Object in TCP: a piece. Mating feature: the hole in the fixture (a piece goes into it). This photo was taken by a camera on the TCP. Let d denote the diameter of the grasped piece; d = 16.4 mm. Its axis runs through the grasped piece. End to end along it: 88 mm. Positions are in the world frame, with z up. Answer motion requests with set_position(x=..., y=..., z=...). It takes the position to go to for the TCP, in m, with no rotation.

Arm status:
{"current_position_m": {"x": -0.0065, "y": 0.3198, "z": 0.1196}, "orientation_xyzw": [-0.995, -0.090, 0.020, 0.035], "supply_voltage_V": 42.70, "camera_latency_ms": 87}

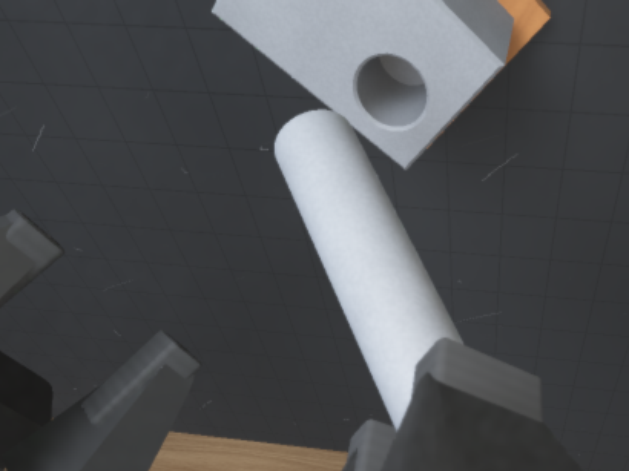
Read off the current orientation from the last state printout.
[-0.995, -0.090, 0.020, 0.035]
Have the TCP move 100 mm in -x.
set_position(x=-0.1065, y=0.3198, z=0.1196)
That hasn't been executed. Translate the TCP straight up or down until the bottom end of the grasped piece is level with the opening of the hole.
set_position(x=-0.0065, y=0.3198, z=0.0824)
